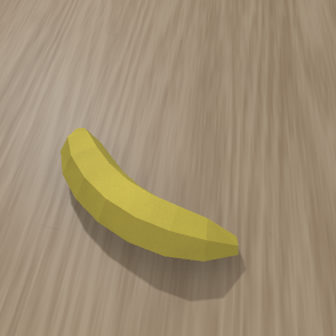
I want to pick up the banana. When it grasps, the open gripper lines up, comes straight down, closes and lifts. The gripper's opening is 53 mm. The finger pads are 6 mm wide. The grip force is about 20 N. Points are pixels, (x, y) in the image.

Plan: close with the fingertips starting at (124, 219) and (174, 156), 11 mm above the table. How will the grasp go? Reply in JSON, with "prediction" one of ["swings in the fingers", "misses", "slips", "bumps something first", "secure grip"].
{"prediction": "bumps something first"}
